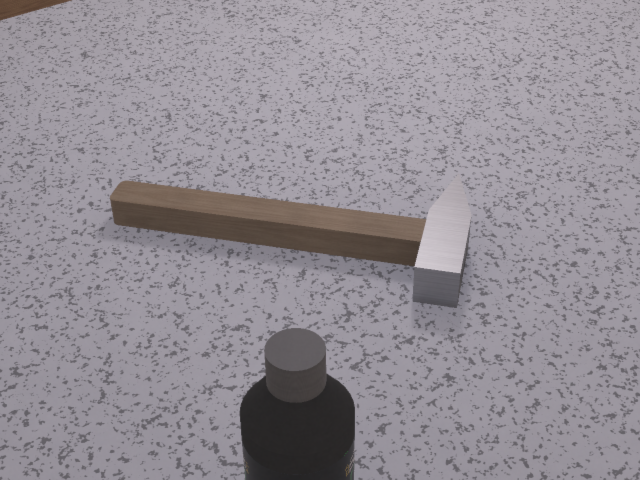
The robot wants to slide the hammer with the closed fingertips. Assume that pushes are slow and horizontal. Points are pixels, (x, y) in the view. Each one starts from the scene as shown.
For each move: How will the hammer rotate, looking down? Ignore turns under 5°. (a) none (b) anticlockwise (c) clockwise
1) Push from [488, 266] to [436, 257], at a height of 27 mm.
c
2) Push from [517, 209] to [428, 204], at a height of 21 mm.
b
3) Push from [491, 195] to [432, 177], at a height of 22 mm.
b
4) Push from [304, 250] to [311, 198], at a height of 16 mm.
c
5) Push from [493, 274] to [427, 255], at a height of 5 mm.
a
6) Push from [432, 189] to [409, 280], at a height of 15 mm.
b
